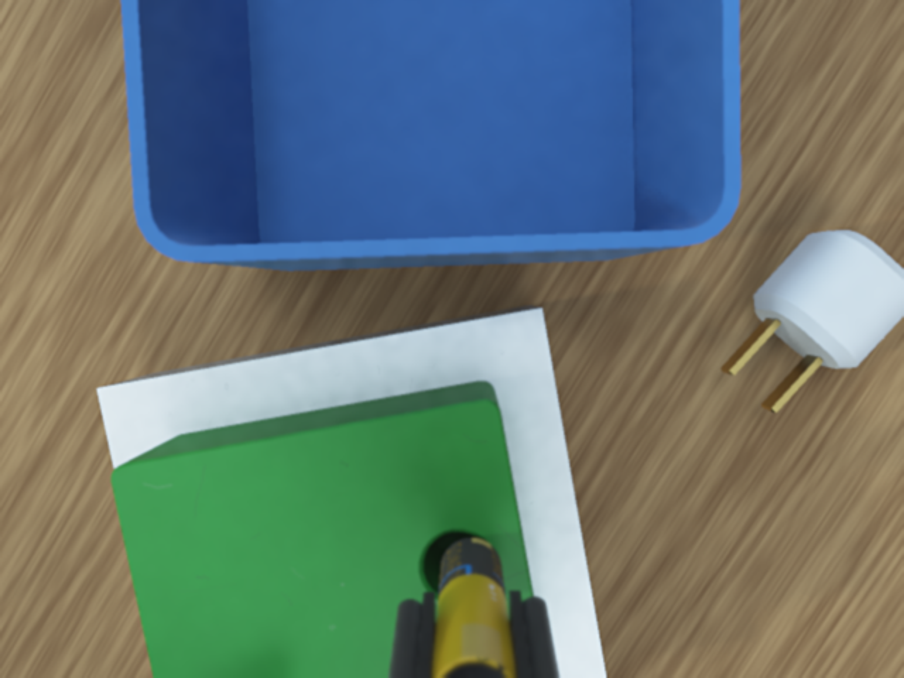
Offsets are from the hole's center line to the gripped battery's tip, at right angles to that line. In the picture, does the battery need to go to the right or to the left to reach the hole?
It needs to go to the left.
